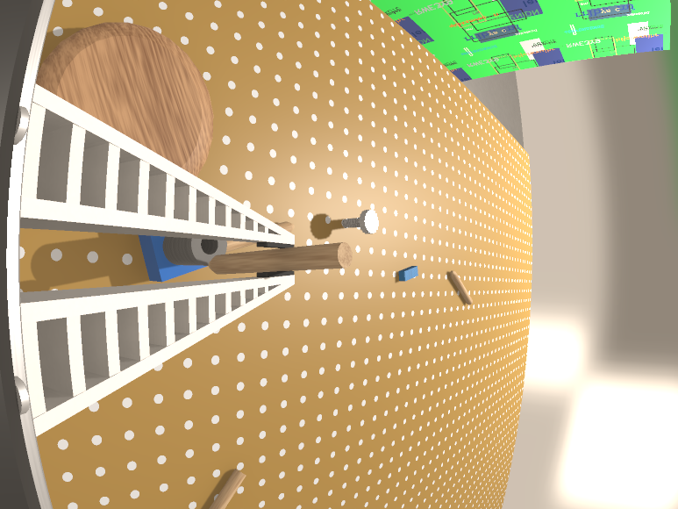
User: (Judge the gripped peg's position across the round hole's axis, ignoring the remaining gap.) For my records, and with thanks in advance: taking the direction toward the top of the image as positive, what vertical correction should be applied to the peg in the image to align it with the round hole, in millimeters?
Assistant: +9.9 mm

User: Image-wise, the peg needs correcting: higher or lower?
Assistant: Higher

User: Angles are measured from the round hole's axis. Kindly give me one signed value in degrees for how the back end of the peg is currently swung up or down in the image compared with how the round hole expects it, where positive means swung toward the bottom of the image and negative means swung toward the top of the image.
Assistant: -3°

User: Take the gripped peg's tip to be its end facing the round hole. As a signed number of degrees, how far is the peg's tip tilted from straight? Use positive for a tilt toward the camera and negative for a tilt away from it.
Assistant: +5°
